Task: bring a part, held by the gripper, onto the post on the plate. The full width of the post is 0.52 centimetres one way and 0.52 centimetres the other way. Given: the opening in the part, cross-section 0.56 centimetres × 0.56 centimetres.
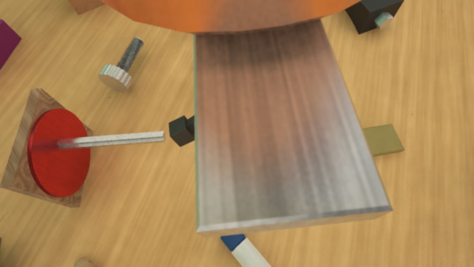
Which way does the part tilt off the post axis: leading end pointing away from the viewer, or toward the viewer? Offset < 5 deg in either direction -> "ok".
Away

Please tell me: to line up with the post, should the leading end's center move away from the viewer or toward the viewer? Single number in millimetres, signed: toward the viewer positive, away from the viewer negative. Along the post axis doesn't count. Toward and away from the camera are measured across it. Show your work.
Leading end at [174, 135], post at [164, 136]
Gap along the axis ≈ 6.1 mm
Pushed straight on, it lands at [161, 136]
Its miss has a component of 2.9 px toward the viewer
Scale that way ≈ 0.57 px/mm
Offset = 2.9 / 0.57 = 5.1 mm
Answer: -5.1

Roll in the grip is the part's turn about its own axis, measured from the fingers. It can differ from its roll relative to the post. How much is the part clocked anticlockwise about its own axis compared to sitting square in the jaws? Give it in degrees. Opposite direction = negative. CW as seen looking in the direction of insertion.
-10

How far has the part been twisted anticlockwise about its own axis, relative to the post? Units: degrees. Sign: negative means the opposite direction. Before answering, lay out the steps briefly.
Across its leading end, its midline runs from [168, 129] to [179, 140]
Matched to the post, that would run from [169, 131] to [179, 138]
So it's rolled about 15° clockwise
Answer: -15

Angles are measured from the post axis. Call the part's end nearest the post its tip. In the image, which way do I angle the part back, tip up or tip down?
Tip up
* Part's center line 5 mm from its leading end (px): [183, 130]
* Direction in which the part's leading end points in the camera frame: [-0.90, 0.41, 0.12]
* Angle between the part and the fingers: 77 deg
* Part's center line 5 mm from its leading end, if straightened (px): [184, 134]
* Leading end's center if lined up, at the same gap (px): [176, 135]
